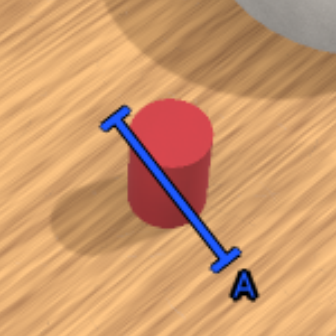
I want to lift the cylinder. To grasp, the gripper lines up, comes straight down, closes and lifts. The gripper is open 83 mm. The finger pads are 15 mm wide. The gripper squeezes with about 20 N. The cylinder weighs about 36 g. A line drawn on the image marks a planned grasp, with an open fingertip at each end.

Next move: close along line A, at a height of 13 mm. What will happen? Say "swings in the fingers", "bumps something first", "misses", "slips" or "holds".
holds
